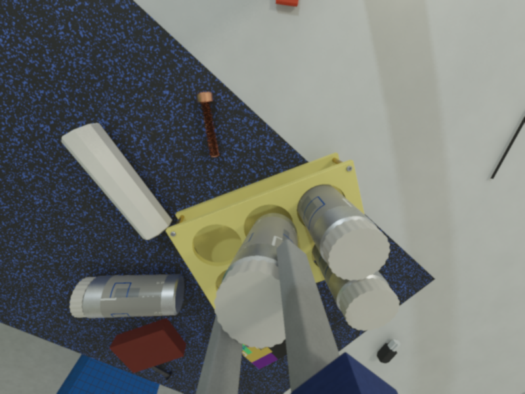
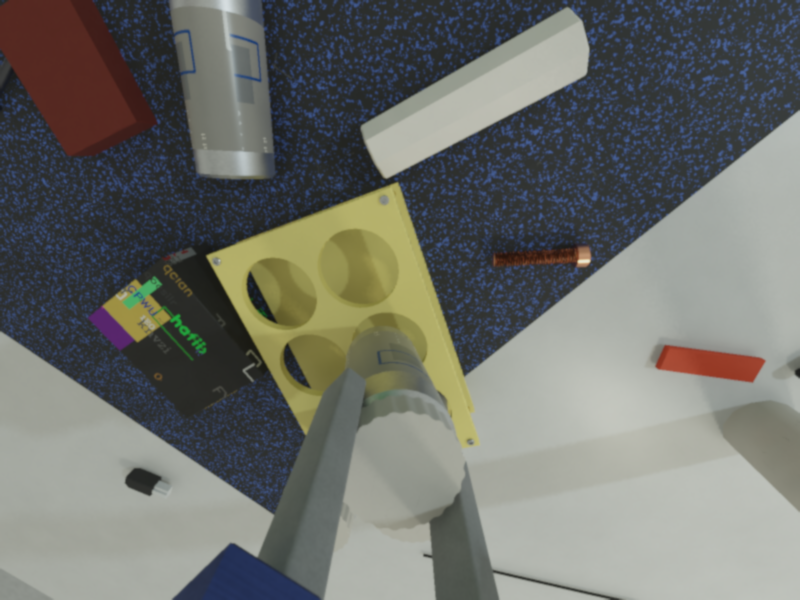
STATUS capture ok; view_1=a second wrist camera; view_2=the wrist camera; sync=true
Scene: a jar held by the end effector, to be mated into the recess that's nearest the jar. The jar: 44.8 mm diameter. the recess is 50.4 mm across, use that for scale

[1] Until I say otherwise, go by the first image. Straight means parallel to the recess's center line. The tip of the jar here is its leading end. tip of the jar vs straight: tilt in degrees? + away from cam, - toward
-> +15°
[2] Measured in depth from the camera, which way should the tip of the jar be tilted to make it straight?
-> Toward the camera
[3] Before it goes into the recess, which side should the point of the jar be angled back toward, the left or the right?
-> It should be angled back toward the left.
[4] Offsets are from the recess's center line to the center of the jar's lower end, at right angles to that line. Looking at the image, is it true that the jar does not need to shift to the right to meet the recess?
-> Yes
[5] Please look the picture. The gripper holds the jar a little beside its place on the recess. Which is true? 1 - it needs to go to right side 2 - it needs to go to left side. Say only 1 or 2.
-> 2
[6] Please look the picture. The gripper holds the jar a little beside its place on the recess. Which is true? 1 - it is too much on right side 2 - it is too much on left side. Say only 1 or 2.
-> 1
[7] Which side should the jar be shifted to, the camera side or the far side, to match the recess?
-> The camera side, 5 mm.
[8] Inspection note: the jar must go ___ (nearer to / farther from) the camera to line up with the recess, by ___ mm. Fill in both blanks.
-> Nearer to, 5 mm
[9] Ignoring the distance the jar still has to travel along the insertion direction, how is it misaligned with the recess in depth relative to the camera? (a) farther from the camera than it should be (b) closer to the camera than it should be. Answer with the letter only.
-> a
